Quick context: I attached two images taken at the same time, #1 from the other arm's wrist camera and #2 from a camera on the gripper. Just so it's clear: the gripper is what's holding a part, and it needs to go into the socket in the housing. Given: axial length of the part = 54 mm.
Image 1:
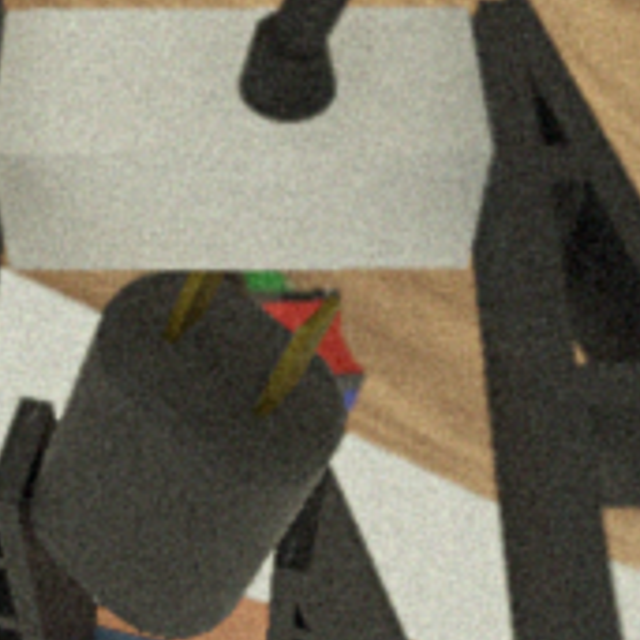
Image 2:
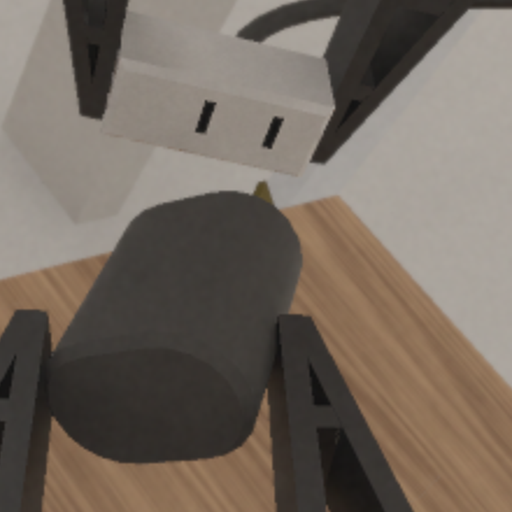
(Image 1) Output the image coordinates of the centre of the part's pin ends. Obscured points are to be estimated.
(272, 273)

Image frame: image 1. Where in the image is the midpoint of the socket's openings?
(281, 213)

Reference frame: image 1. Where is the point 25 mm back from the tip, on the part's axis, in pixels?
(202, 411)

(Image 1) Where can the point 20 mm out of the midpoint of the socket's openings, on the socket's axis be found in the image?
(275, 334)

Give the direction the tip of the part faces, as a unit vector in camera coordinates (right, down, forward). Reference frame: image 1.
[0.28, -0.70, -0.66]

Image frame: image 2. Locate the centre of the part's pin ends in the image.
(233, 204)

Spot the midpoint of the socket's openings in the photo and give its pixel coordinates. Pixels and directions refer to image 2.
(239, 125)

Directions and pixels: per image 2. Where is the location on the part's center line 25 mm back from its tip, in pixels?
(197, 285)

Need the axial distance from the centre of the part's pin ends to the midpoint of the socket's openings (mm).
16.2

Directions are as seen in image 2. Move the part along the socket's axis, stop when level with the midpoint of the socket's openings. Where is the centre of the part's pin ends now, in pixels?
(230, 146)

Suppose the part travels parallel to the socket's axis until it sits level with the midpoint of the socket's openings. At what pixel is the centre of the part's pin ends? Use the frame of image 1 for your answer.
(277, 172)

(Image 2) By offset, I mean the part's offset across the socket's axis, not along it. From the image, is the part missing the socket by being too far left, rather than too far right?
Yes

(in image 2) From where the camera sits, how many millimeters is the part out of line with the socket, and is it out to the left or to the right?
1.9 mm, to the left

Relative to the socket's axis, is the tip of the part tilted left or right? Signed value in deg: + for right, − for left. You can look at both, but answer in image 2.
14

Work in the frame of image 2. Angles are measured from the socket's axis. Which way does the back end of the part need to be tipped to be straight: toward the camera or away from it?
The back end needs to be tipped away from the camera.

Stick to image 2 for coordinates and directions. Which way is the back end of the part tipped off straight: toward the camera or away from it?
The back end is tipped toward the camera.

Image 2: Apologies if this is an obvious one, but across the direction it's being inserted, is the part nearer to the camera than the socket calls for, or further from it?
further

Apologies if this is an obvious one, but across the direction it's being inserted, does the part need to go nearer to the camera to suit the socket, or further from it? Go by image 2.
nearer

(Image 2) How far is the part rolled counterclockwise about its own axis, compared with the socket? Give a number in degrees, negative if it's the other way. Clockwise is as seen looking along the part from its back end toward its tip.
38

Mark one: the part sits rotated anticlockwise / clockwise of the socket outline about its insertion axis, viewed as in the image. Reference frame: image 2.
anticlockwise

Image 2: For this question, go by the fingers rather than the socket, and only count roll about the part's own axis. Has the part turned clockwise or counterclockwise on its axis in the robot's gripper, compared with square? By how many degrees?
23° counterclockwise
